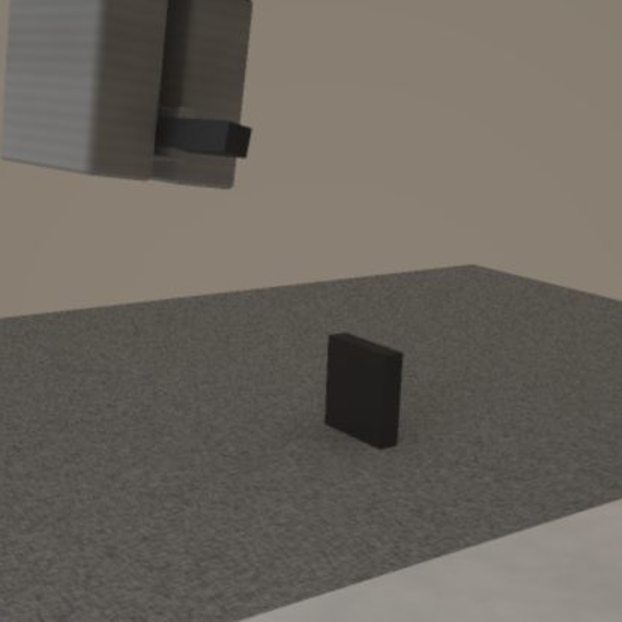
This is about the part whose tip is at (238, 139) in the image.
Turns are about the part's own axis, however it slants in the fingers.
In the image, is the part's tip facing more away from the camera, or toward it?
Toward
